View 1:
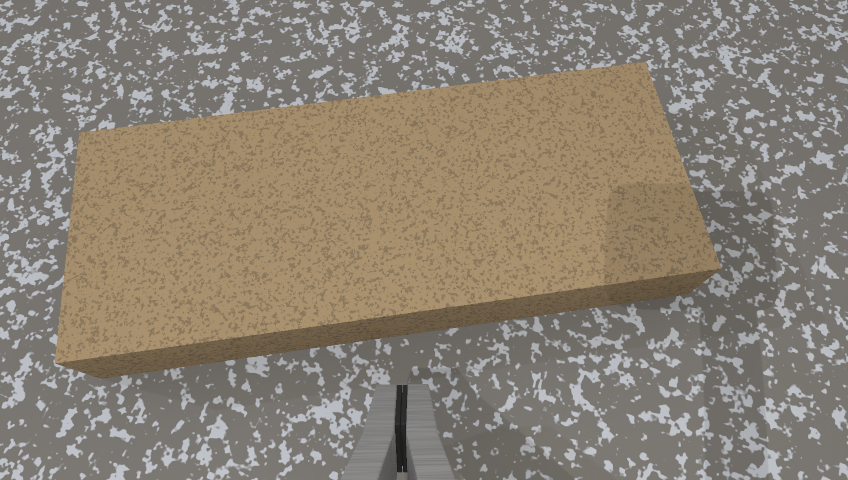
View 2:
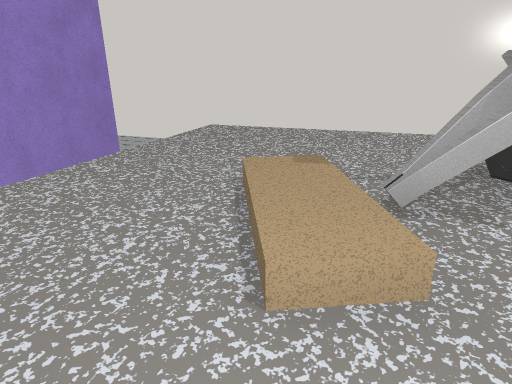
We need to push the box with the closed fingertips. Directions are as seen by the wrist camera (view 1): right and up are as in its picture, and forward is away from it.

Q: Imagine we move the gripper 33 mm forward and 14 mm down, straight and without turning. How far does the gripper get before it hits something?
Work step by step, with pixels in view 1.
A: Path of the gripper's tip: (403, 408) to (408, 422)
Height above the table: 15 mm to -21 mm
After 10 mm, a finger hits the table at (412, 434).
Answer: About 10 mm

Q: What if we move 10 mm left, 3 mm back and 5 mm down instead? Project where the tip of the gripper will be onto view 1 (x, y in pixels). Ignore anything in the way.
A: (363, 432)

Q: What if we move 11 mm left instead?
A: (363, 408)
